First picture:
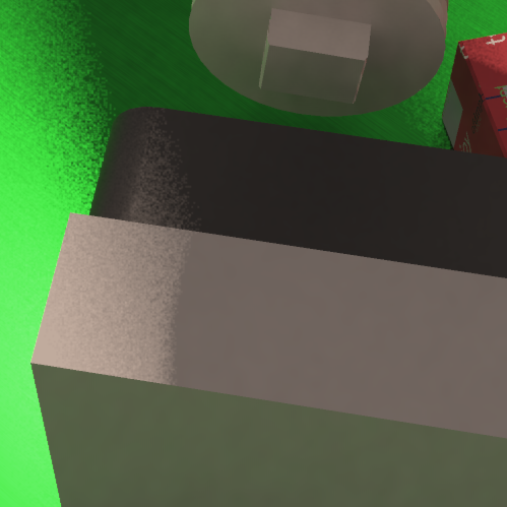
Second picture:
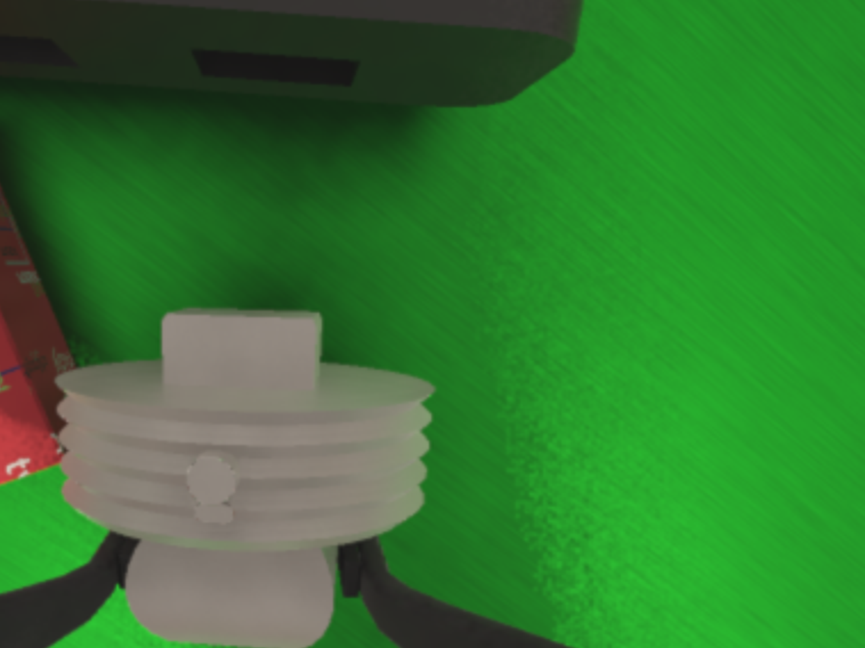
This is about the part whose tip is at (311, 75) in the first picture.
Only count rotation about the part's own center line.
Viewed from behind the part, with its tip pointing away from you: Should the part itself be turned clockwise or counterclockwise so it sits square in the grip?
Clockwise

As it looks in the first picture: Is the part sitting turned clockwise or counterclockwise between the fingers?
Clockwise

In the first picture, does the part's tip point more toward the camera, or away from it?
Toward
